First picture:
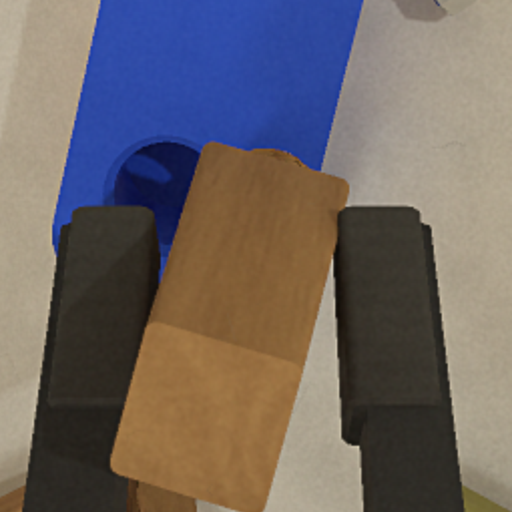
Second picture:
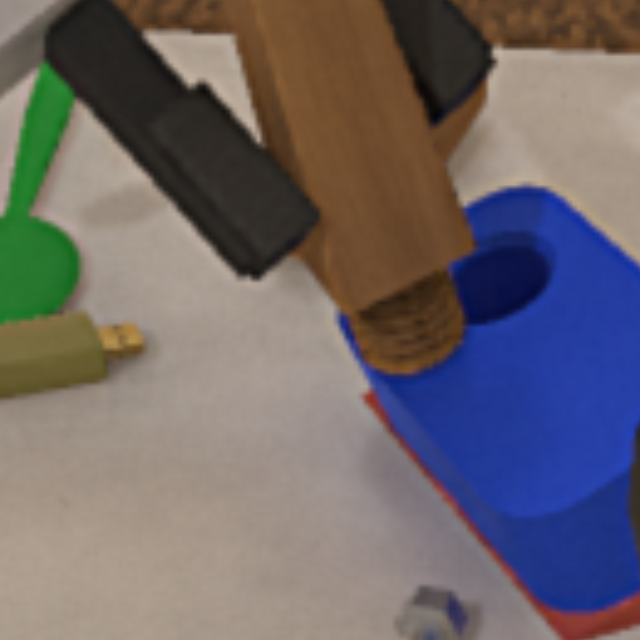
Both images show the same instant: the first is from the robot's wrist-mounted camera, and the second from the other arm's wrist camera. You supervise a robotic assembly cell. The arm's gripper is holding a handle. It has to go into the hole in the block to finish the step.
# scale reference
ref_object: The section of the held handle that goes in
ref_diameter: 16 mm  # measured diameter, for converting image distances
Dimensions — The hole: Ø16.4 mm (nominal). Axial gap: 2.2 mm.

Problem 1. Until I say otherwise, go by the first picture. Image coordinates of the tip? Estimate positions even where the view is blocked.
[268, 198]
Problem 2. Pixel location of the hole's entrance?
[166, 196]
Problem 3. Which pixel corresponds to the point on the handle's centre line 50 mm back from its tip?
[232, 323]
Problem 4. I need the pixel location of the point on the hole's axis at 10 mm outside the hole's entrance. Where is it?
[160, 221]
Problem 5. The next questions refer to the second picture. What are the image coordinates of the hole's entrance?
[492, 277]
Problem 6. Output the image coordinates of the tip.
[412, 336]
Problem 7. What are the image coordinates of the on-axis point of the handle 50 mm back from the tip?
[315, 46]
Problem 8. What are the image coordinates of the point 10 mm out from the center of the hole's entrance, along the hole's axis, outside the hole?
[468, 226]
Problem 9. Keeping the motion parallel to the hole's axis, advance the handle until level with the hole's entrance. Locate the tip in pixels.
[418, 347]
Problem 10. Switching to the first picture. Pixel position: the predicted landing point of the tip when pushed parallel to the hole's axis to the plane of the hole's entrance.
[267, 193]
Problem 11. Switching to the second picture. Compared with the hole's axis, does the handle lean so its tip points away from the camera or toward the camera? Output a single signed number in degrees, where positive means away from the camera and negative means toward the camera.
3
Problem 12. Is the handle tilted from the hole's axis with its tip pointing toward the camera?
No
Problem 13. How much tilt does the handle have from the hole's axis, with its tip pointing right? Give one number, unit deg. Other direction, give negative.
-7
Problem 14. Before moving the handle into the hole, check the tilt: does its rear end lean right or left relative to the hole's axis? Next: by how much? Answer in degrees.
Right, 7°
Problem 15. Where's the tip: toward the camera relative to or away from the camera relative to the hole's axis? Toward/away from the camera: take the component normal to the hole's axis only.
Toward
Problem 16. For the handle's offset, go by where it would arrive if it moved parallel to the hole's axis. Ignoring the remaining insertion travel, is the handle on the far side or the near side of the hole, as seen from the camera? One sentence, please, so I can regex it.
It is on the near side.
